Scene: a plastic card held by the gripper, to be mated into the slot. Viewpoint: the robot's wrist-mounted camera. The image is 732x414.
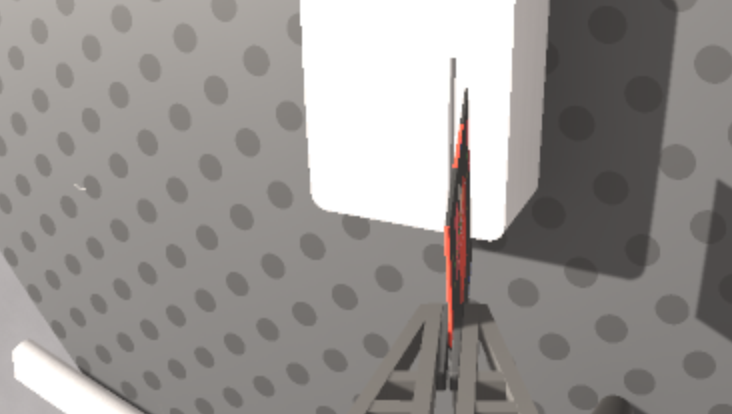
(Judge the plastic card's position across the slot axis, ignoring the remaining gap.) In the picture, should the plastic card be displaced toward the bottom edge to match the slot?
No
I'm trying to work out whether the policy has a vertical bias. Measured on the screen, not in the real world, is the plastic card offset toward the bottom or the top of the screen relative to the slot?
Bottom
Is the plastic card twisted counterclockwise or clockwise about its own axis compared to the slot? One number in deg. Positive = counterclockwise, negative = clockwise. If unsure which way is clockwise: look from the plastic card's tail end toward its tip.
2
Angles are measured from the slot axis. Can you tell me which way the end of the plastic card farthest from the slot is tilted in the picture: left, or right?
Right
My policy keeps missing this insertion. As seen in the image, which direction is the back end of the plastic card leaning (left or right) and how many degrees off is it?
Right, 19 degrees
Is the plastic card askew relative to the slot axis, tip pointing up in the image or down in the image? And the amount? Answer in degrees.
1° up
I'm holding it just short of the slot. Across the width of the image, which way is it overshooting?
To the right.
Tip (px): (468, 176)
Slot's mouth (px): (451, 140)
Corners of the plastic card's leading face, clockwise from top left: (465, 92), (468, 92), (471, 252), (468, 252)
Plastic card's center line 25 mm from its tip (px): (464, 213)
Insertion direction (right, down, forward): [0.32, -0.51, 0.80]
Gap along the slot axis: 21.9 mm
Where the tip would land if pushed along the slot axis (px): (493, 150)
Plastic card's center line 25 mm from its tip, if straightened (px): (434, 210)
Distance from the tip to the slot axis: 14.2 mm
